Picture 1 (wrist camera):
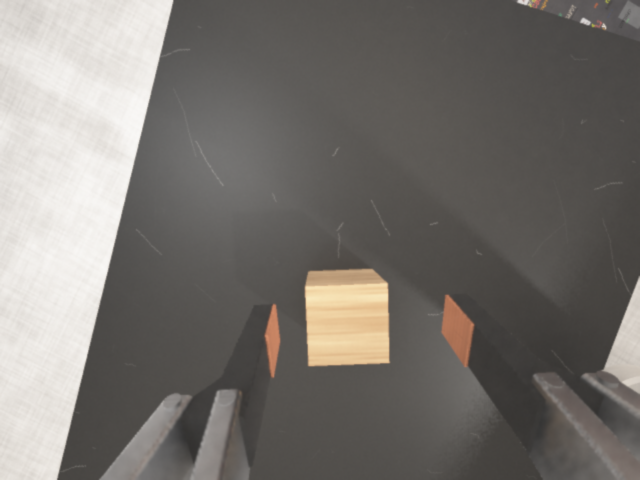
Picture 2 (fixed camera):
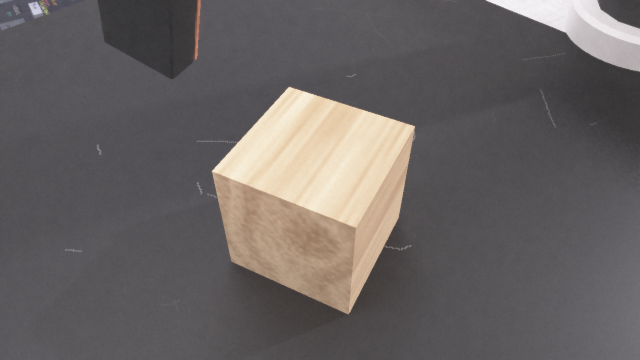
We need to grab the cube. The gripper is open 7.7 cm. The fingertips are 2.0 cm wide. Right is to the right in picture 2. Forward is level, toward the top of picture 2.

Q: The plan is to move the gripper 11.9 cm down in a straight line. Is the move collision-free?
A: No.
